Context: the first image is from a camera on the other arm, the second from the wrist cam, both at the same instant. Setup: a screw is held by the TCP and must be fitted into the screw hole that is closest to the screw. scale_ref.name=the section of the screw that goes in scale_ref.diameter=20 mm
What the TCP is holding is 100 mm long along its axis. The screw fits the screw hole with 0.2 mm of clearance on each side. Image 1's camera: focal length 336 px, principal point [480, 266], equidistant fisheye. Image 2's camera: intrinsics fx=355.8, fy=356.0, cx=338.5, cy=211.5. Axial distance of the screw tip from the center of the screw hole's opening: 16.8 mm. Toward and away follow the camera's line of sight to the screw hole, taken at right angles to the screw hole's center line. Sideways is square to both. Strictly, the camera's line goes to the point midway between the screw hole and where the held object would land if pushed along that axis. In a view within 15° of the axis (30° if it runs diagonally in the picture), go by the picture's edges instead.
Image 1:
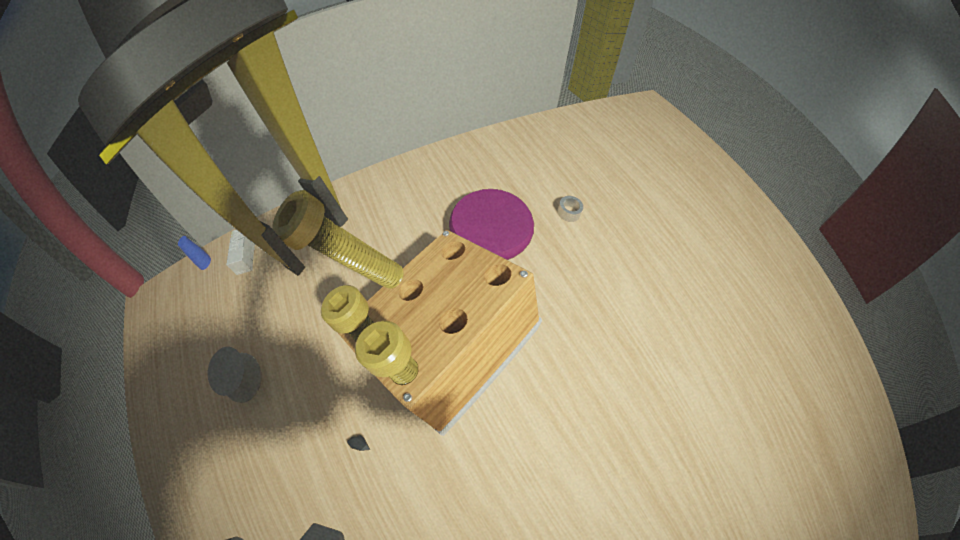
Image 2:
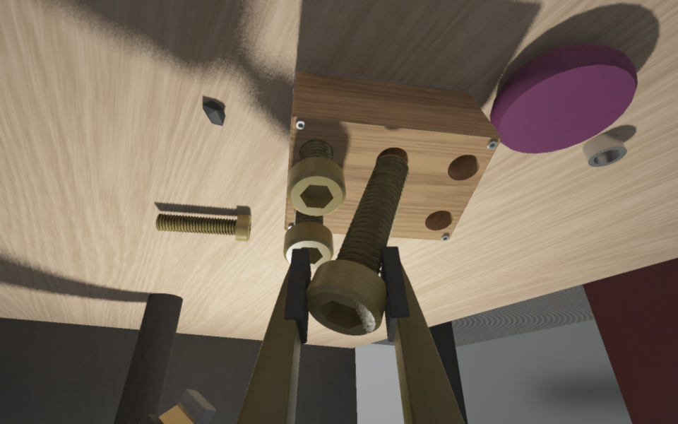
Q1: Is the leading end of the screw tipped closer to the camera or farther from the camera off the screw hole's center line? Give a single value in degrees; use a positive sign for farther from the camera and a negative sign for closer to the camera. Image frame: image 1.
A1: 8
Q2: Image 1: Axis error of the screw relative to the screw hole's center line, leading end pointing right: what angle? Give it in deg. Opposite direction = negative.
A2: 19
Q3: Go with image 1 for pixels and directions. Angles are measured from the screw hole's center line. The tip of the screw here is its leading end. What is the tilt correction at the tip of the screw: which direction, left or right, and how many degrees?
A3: Left, 19°
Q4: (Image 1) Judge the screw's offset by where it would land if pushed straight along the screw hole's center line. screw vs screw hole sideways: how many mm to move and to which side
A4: 6.0 mm, right
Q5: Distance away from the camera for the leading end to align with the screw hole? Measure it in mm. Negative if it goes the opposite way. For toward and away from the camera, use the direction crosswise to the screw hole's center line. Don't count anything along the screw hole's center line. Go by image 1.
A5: -4.9
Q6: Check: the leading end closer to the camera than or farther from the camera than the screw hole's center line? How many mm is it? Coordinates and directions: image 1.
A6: Farther, 4.9 mm
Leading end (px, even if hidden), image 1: [393, 276]
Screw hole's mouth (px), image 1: [410, 289]
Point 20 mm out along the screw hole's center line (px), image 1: [400, 273]
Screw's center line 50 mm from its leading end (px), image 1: [347, 249]
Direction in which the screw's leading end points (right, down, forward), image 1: [0.39, 0.36, 0.85]
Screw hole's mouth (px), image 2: [392, 161]
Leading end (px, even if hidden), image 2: [392, 168]
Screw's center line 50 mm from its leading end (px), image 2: [371, 226]
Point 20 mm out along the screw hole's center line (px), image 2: [397, 181]
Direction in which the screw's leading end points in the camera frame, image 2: [0.30, -0.64, 0.70]
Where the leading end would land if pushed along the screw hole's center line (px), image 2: [387, 152]
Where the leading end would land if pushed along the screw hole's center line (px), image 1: [401, 290]
